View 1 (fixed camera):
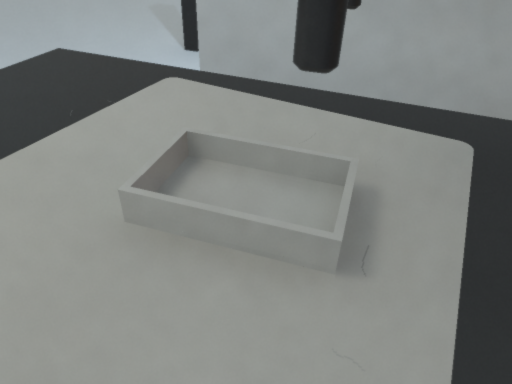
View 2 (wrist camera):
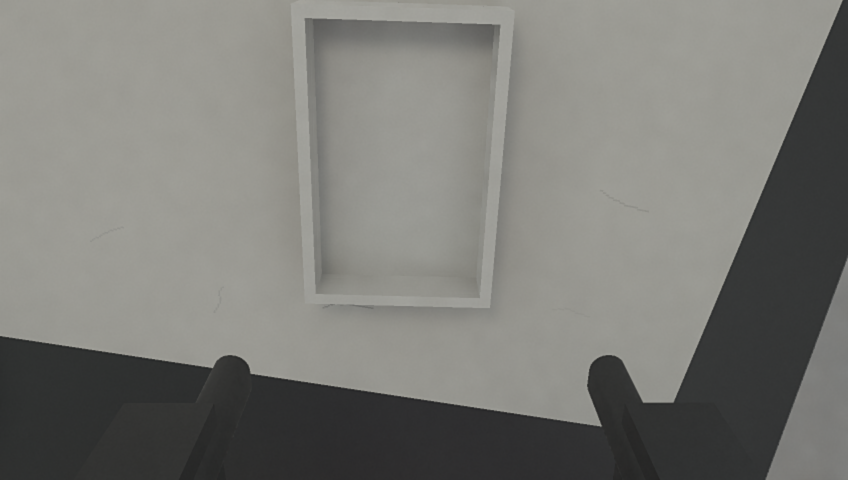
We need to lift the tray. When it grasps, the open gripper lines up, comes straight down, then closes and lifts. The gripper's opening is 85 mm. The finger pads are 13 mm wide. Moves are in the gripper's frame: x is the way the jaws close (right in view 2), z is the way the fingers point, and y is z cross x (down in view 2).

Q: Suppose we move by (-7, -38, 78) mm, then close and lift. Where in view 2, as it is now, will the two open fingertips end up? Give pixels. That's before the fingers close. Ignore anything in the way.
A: (274, 146) and (523, 146)

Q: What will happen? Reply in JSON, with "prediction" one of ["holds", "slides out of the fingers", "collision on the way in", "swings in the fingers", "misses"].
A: {"prediction": "holds"}
